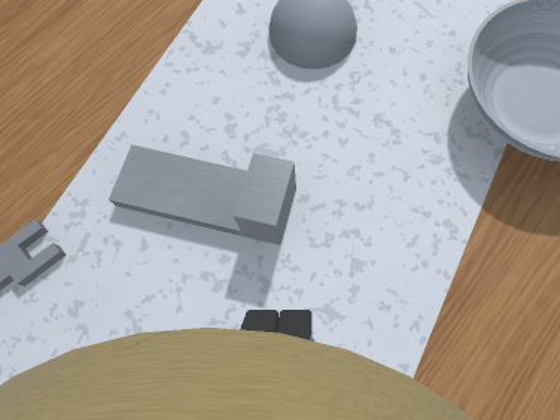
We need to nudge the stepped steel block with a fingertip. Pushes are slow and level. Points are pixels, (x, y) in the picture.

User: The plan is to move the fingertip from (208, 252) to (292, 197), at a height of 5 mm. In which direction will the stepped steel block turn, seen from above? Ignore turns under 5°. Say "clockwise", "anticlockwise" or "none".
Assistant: anticlockwise
